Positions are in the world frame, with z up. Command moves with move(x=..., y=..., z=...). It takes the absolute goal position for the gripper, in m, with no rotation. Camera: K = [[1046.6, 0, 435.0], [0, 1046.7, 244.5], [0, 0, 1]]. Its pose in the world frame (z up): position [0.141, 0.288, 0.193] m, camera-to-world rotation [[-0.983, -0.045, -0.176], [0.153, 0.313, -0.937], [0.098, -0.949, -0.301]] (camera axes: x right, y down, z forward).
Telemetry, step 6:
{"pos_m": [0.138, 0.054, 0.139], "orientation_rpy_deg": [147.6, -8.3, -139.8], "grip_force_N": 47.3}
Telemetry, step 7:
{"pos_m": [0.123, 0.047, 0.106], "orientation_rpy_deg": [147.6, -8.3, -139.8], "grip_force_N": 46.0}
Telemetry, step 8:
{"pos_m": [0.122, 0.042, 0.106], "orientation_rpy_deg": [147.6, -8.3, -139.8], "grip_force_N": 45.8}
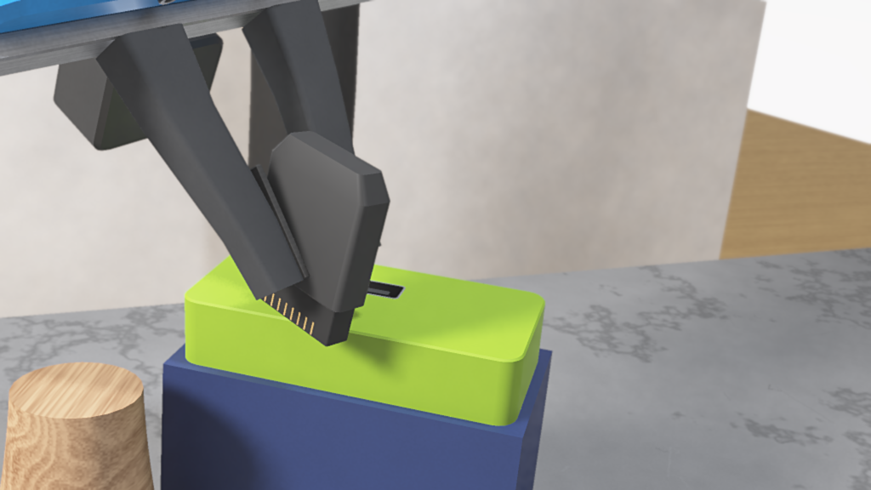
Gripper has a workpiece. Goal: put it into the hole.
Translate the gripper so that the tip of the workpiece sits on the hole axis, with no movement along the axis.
move(x=0.107, y=0.014, z=0.109)
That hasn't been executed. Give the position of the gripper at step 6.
[0.138, 0.054, 0.139]
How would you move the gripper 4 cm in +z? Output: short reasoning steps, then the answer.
Now at [0.122, 0.042, 0.106]
Move by [0.000, 0.000, 0.040]
x: 0.122 + 0.000 = 0.122
y: 0.042 + 0.000 = 0.042
z: 0.106 + 0.040 = 0.146
Final answer: move(x=0.122, y=0.042, z=0.146)
